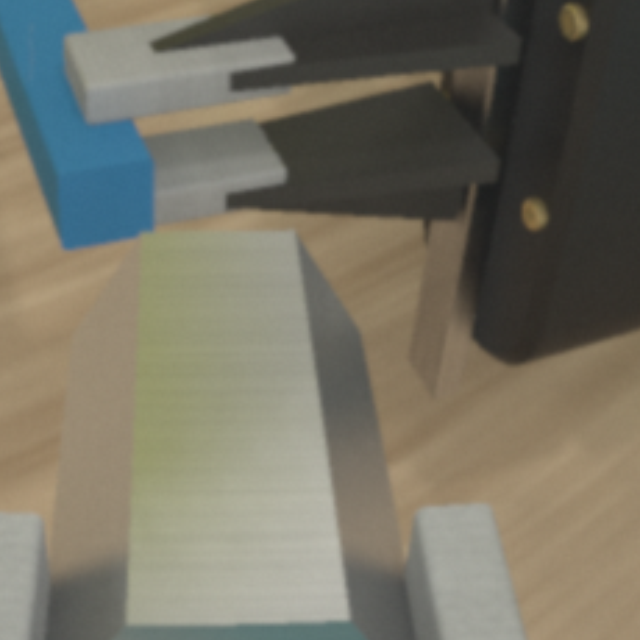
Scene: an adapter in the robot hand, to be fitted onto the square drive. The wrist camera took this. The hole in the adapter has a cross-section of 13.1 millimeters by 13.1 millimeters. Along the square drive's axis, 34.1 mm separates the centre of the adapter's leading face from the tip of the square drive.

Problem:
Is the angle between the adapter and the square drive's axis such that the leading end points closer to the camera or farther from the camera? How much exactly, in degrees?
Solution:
11° farther

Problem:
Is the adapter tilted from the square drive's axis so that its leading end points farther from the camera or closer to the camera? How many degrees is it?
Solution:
11° farther

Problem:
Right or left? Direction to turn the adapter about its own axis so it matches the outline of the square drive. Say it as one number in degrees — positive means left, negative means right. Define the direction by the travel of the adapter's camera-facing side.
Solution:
0

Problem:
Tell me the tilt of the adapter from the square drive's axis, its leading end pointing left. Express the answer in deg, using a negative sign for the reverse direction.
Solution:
-14

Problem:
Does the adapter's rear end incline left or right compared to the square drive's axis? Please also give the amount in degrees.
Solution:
14° left

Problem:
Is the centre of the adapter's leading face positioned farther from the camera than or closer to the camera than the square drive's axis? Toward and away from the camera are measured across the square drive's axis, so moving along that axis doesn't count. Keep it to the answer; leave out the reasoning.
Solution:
Closer

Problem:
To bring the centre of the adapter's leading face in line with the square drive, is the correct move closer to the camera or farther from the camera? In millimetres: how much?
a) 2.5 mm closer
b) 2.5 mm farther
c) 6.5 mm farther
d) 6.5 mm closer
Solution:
c
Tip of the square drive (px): [107, 205]
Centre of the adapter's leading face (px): [217, 333]
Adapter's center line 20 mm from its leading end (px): [222, 464]
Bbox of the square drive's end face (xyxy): [57, 158, 154, 252]
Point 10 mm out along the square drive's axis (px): [128, 253]
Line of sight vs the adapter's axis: 38°
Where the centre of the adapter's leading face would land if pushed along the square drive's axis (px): [129, 152]
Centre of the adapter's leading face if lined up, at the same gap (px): [188, 389]
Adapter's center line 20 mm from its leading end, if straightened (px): [285, 471]
